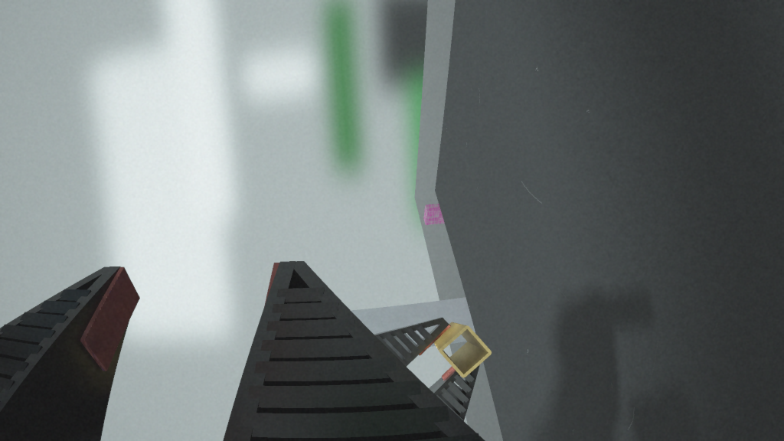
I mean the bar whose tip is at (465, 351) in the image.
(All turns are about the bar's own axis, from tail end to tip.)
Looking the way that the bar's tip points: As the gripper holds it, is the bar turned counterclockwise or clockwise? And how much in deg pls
counterclockwise, 3°
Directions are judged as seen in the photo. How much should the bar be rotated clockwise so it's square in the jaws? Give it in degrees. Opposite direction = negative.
-3
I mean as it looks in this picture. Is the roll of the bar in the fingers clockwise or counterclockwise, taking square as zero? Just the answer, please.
clockwise
